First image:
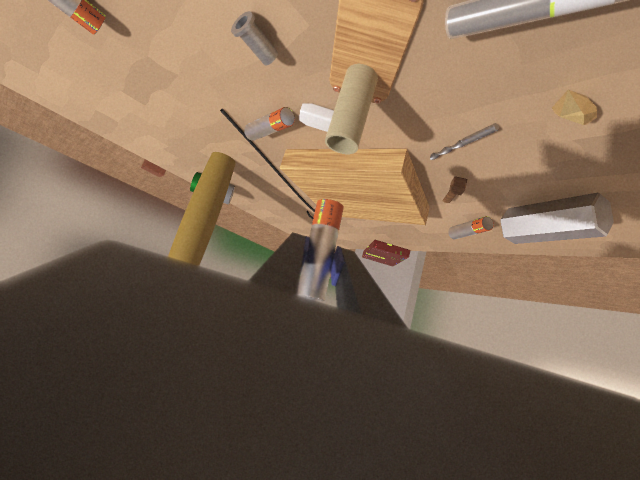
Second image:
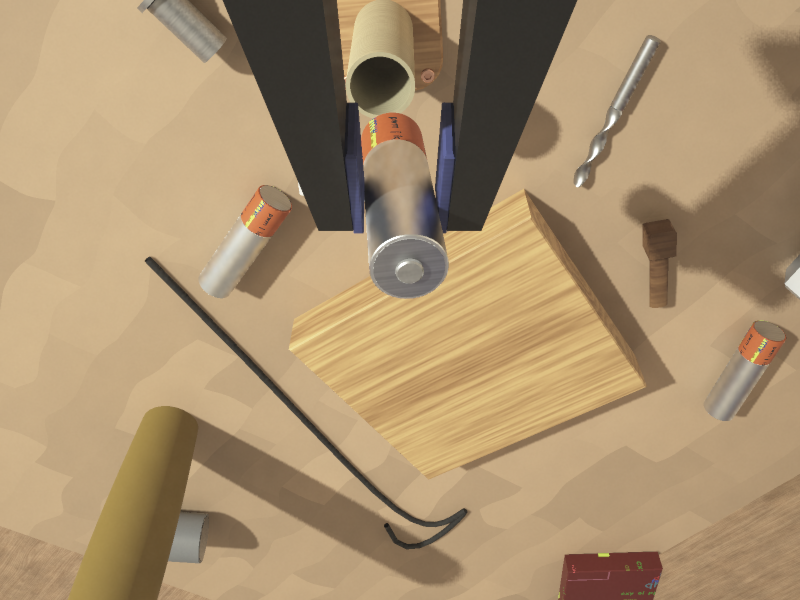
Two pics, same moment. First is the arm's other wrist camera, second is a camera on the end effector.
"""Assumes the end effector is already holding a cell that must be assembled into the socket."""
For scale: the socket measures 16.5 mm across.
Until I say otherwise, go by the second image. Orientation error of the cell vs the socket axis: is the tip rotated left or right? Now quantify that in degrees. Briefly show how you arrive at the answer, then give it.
Tip at [391, 140]
50 mm back along its center line: [409, 269]
If it were straight, that would be at [389, 267]
The difference has a component of 20.3 px right
At about 5.63 px/mm, that's 20.3 / 5.63 = 3.6 mm
Its back end leans asin(3.6 / 50) = 4° that way, so its tip points left
Answer: 4 degrees left
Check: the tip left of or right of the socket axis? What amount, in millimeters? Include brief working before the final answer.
Tip at [391, 140], socket at [380, 86]
Gap along the axis ≈ 35.4 mm
Pushed straight in, it lands at [392, 81]
Its miss has a component of 12.2 px right
Scale that way ≈ 3.69 px/mm
Offset = 12.2 / 3.69 = 3.3 mm
Answer: 3.3 mm right
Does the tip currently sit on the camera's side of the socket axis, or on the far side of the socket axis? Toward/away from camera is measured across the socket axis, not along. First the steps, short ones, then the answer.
The second image: tip at [391, 140], socket at [380, 86]
The first image: tip at [330, 204], socket at [341, 144]
Let g be the gap along the axis, d the offset away from the second image's camera, and s the offset to the right in the second image
s ≈ 3.3 mm
In the second image it looks 11.8 mm out along the axis: 0.38 g + 0.93 d - 0.02 s = 11.8
In the first image it looks 30.1 mm out along the axis: 0.87 g + 0.49 d + 0.05 s = 30.1
Solving: g = 35.4 mm, d = -1.7 mm
Answer: Camera's side
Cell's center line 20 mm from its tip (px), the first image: [322, 240]
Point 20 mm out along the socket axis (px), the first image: [331, 176]
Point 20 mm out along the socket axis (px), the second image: [378, 118]
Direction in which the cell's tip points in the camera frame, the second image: [-0.07, -0.63, 0.77]
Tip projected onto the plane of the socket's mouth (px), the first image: [347, 145]
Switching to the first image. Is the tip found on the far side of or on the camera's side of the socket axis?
Camera's side
